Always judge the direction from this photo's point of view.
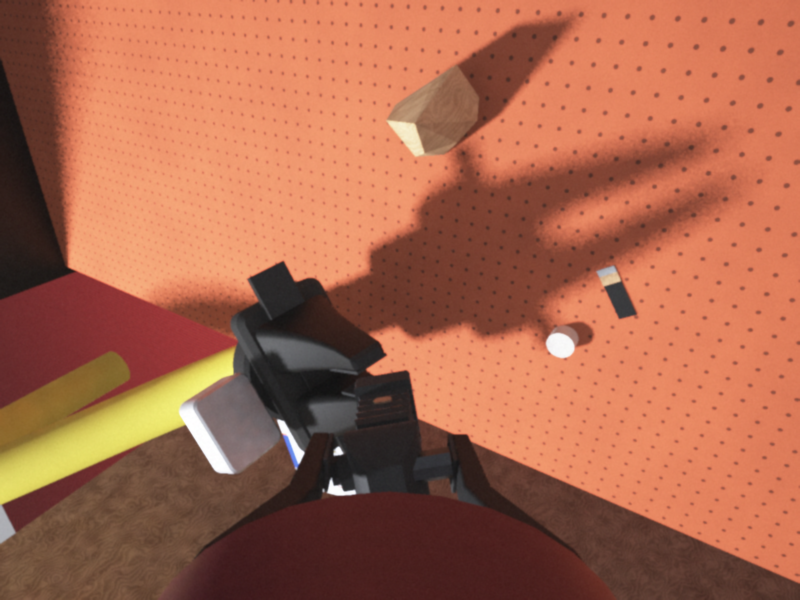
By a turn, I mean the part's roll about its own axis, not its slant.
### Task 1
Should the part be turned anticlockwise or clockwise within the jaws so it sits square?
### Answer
Clockwise
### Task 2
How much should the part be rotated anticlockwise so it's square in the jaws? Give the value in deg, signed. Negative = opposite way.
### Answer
-11
